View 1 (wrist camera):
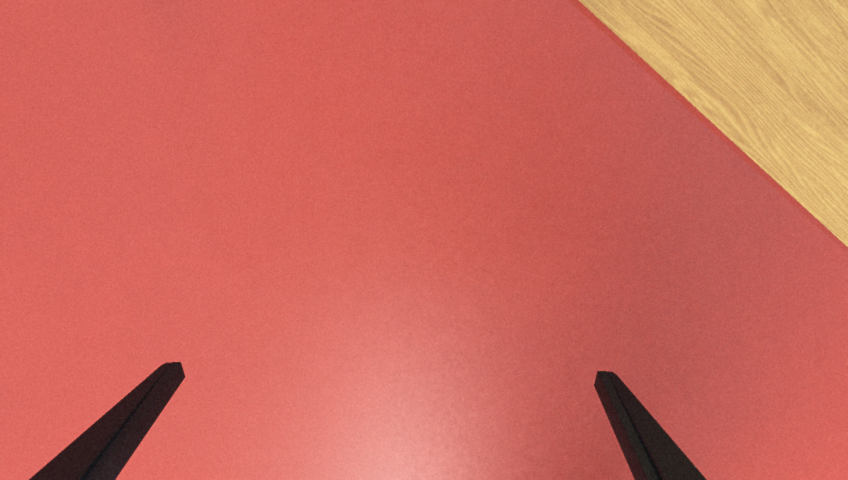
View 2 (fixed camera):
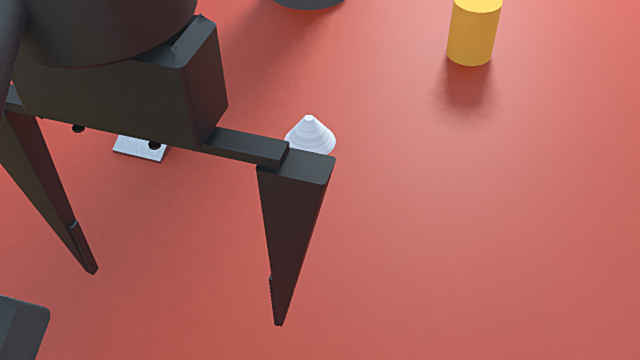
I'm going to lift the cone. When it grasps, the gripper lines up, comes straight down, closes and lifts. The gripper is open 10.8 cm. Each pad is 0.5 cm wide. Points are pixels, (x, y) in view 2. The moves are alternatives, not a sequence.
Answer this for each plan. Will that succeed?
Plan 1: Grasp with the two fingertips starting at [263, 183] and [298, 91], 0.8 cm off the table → No.
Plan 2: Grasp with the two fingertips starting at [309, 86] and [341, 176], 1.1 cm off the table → No.
